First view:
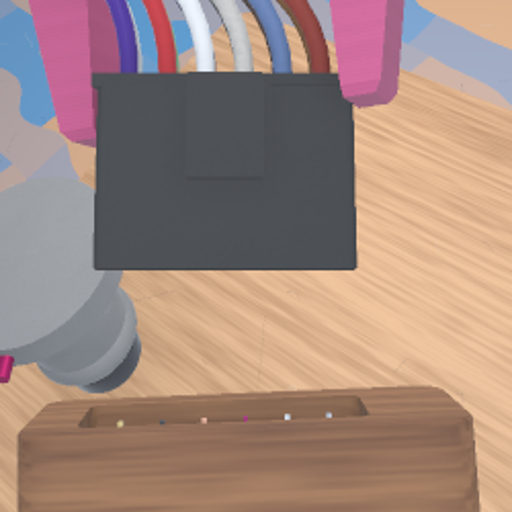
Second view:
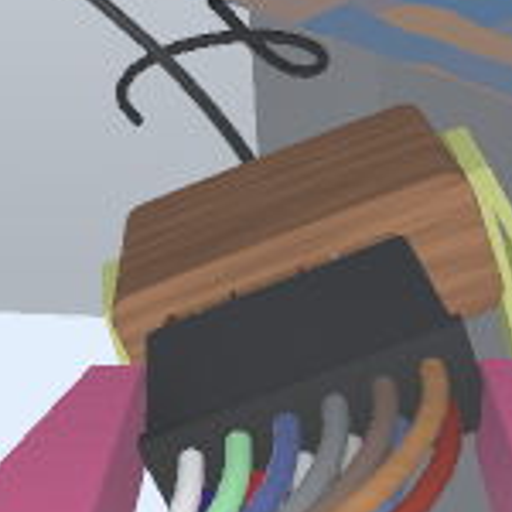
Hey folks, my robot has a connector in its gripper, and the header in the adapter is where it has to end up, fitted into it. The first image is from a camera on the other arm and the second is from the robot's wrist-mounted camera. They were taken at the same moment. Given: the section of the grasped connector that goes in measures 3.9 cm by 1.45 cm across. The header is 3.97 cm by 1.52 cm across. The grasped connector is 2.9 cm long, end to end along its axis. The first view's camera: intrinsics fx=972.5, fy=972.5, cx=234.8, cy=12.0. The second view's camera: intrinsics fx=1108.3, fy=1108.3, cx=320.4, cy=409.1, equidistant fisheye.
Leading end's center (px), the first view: (225, 266)
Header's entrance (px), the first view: (224, 410)
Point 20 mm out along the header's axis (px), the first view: (219, 265)
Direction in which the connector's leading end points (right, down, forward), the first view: [0.00, 0.98, -0.19]
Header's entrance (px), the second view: (293, 313)
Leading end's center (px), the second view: (290, 325)
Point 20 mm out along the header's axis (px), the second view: (304, 375)
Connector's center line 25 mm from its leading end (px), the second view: (314, 417)
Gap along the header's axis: 1.92 cm
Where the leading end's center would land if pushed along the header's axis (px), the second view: (281, 270)
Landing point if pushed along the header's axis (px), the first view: (230, 399)

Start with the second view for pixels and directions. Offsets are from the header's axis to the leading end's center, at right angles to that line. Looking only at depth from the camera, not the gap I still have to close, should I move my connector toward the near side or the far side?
Toward the far side.

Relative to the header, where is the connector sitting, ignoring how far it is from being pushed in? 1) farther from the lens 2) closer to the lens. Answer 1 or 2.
2

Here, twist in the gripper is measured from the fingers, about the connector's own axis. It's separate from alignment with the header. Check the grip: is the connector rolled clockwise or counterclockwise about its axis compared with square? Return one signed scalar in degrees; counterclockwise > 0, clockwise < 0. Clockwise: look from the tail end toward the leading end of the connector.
19

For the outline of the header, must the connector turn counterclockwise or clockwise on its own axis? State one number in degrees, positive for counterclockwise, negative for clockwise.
1

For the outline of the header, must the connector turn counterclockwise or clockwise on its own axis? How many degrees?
Counterclockwise, 1 degree

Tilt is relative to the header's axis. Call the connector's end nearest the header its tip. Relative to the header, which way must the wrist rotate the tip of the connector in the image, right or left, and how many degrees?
Right, 2 degrees

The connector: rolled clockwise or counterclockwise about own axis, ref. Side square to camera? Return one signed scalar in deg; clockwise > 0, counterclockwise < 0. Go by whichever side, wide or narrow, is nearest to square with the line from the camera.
-7
